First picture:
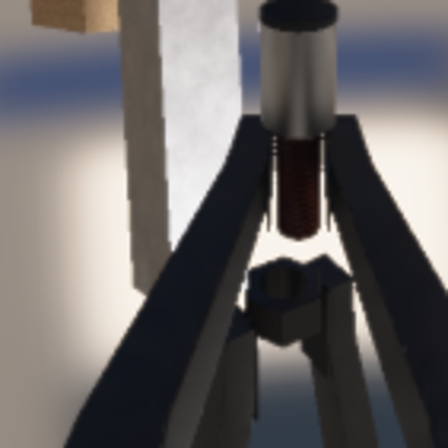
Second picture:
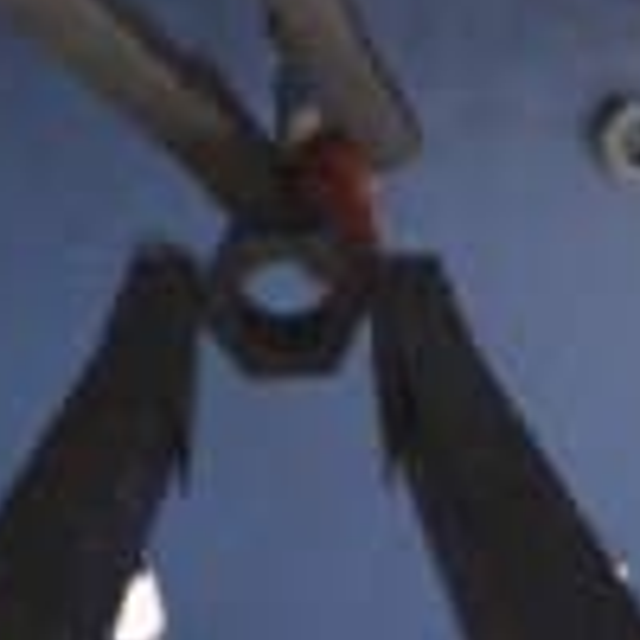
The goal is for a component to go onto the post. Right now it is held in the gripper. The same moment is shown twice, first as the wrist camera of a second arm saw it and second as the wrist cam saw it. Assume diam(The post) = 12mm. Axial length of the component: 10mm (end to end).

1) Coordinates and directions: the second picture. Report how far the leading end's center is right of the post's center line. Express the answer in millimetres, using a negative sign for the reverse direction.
-7.2

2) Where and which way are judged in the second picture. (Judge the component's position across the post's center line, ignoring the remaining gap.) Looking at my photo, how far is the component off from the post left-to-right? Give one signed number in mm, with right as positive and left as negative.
-7.2 mm

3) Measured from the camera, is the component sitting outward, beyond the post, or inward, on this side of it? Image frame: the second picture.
Inward

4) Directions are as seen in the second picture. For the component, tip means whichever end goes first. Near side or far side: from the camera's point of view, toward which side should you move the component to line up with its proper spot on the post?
Far side
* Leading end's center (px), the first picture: (283, 282)
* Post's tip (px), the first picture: (298, 227)
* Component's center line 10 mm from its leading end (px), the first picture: (283, 315)
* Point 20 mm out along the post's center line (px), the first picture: (298, 290)
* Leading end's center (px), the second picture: (286, 270)
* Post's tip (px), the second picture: (339, 255)
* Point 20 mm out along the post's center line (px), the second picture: (345, 334)
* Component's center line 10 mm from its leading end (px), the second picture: (285, 308)
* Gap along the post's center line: 10.8 mm
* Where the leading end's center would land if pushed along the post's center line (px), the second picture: (286, 230)
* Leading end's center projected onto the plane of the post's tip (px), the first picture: (283, 246)
